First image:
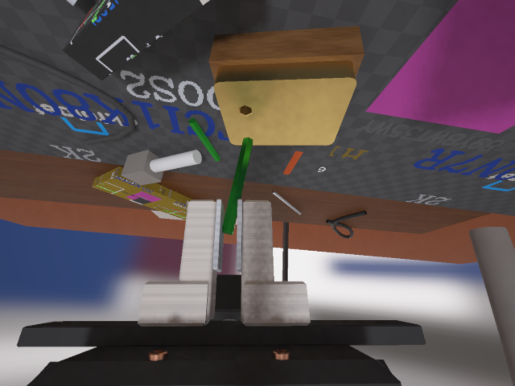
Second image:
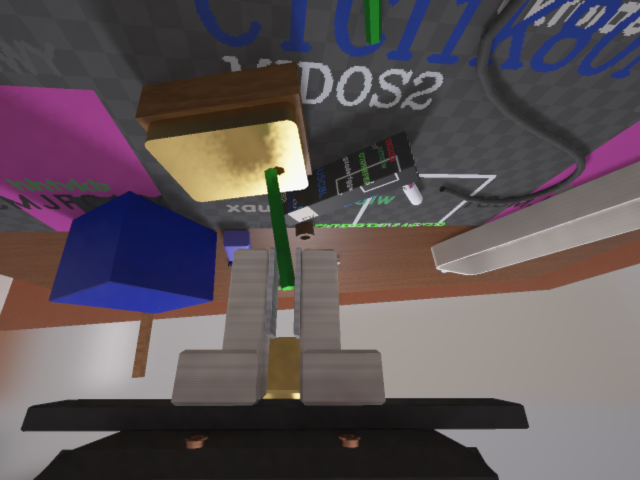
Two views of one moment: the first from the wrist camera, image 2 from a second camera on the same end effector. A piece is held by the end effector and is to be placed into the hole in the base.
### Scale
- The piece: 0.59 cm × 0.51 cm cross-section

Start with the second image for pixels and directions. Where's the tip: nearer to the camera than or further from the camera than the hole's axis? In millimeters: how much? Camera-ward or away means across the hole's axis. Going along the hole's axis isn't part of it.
10.8 mm nearer
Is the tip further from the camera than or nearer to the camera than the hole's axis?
nearer
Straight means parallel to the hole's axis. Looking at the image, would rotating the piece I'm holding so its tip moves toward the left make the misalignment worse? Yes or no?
Yes
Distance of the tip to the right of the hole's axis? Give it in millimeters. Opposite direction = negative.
-3.2
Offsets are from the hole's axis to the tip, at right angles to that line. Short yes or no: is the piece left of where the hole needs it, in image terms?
Yes
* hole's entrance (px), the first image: (245, 110)
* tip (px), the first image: (248, 140)
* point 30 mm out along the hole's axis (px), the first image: (239, 163)
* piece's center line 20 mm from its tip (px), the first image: (240, 173)
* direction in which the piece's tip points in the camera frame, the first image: [0.18, -0.91, 0.38]
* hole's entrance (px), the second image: (278, 171)
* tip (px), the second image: (270, 171)
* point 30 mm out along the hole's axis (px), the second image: (280, 229)
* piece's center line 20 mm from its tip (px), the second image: (277, 213)
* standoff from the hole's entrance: 8.9 mm
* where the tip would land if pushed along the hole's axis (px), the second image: (270, 154)
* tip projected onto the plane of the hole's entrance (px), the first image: (249, 126)
